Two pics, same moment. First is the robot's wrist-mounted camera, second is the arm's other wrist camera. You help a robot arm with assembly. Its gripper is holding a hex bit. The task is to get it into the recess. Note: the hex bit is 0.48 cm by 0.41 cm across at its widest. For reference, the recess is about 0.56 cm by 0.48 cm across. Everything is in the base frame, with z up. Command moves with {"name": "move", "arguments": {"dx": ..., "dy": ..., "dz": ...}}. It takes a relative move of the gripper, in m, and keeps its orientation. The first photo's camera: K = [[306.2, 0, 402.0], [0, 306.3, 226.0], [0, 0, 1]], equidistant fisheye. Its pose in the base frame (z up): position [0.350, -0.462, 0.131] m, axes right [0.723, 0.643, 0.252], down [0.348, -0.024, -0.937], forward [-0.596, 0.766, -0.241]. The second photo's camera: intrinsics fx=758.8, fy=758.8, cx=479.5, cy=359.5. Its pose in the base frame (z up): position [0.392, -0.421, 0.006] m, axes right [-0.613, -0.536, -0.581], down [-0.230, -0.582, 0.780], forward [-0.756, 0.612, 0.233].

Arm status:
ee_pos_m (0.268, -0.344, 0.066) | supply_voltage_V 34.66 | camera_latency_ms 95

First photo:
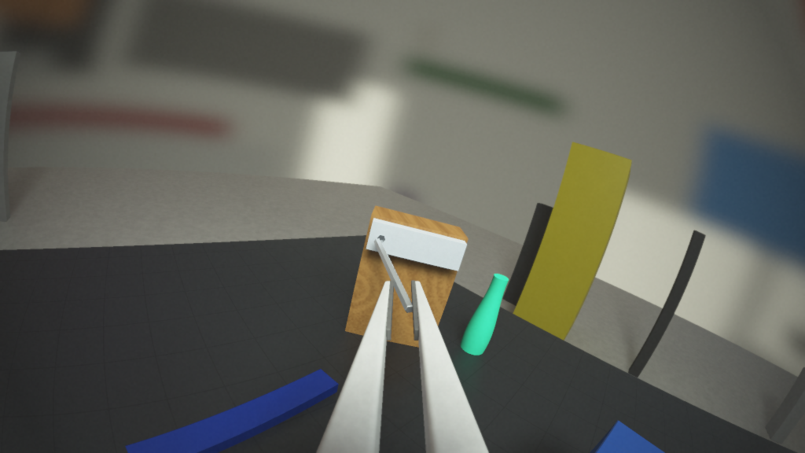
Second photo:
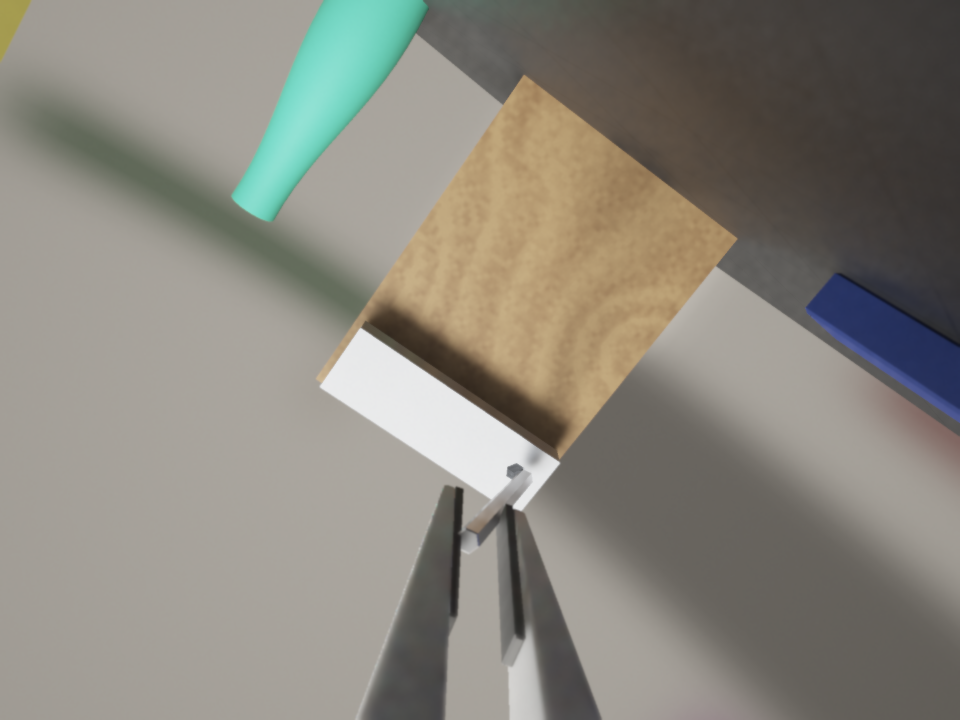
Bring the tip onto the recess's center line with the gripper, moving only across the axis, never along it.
{"name": "move", "arguments": {"dx": 0.002, "dy": 0.001, "dz": 0.001}}
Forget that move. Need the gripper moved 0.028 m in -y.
{"name": "move", "arguments": {"dx": 0.000, "dy": -0.028, "dz": 0.000}}
